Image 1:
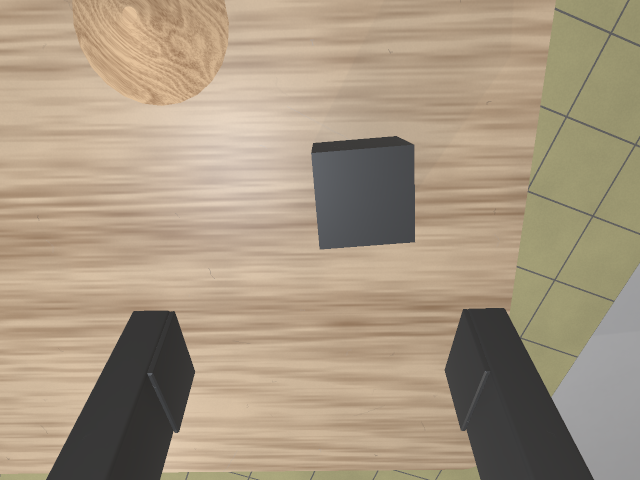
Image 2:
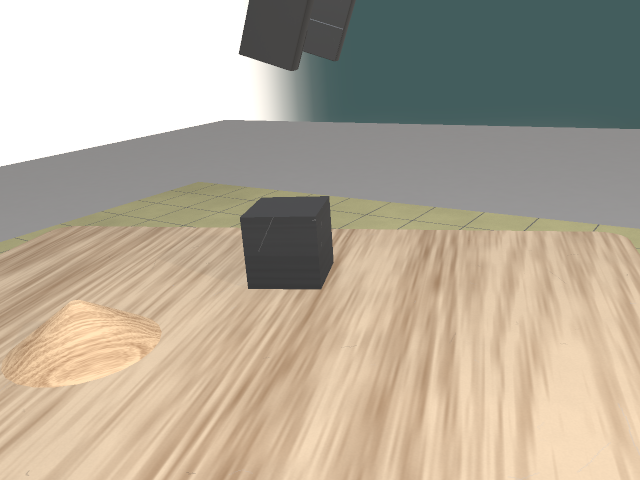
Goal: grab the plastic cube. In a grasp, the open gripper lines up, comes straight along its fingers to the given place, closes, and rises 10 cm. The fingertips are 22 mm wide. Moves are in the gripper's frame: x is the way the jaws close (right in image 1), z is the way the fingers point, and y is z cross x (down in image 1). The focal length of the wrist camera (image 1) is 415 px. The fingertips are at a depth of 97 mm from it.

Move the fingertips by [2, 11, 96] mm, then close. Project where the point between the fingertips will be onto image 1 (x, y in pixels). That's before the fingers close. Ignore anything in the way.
[324, 175]

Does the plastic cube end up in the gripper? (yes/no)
no

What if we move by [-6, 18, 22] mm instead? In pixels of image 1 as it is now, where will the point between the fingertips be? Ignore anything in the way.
[299, 319]

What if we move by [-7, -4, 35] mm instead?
[294, 234]

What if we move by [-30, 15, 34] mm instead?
[227, 284]

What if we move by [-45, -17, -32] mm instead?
[13, 446]
